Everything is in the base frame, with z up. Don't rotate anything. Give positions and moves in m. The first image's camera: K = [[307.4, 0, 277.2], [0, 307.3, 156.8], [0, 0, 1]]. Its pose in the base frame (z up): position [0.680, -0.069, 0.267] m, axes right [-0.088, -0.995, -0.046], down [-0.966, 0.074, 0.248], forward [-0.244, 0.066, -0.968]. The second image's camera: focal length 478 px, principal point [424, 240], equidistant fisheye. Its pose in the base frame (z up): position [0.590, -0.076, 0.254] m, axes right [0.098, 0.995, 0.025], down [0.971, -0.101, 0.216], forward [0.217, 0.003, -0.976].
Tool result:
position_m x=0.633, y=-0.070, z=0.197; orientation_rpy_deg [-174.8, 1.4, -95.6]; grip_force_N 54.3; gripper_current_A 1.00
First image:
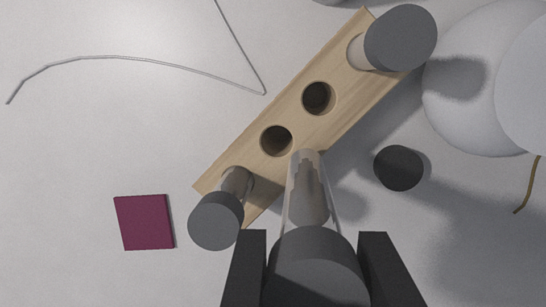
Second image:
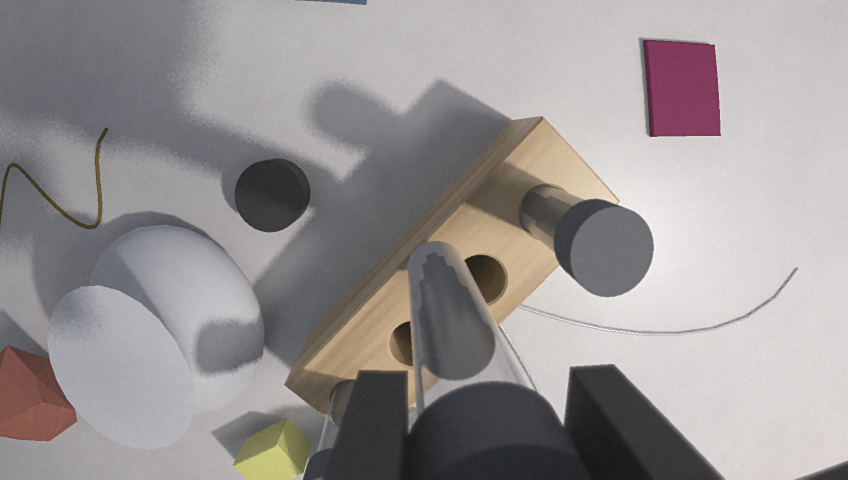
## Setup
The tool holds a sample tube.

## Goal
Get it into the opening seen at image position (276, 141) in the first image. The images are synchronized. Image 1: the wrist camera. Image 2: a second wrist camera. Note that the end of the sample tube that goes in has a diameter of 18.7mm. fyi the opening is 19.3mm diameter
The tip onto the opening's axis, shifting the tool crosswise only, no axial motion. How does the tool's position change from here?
x=0.011, y=0.016, z=0.000
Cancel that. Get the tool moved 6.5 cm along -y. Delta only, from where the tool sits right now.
x=0.000, y=-0.065, z=0.000
